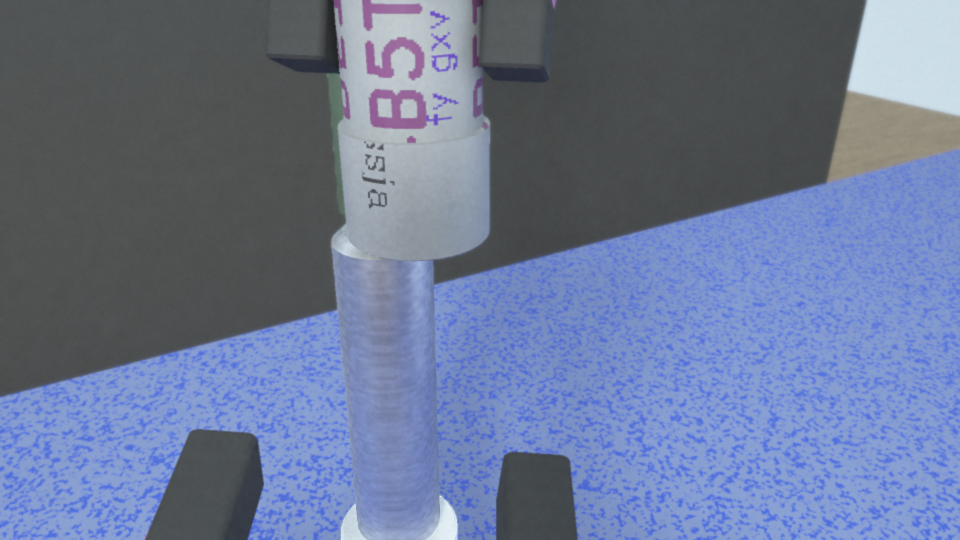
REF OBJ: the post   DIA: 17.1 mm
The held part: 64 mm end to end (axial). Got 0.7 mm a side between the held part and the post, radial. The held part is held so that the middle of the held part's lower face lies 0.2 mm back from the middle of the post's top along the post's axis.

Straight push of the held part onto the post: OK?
Not yet. Move the held part 6.2 mm to the left and 2.8 mm away from the viewer. Then guide it straight on.
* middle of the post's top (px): (381, 227)
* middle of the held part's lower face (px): (418, 231)
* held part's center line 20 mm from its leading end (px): (413, 112)
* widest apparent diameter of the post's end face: 79 px
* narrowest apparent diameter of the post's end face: 31 px
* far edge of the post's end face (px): (381, 213)
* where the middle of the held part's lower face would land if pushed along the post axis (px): (418, 232)
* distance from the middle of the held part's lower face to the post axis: 6.8 mm
